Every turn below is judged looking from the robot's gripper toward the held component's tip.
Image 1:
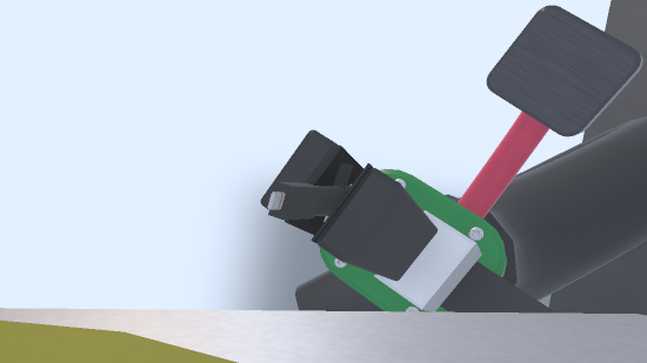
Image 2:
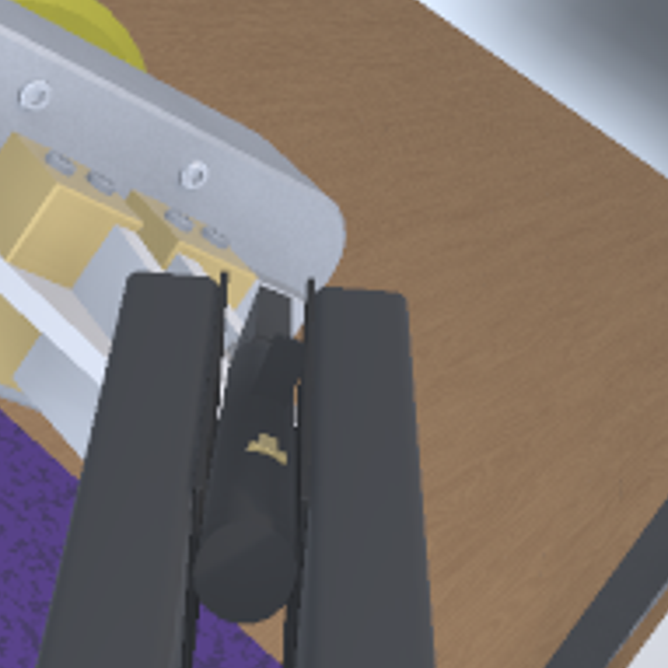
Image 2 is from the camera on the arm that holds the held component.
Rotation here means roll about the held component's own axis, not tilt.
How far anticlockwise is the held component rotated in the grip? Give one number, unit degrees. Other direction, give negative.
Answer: -16.9
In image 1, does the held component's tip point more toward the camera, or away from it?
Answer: toward
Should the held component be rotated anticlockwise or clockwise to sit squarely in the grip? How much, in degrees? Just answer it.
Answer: anticlockwise, 16.9°
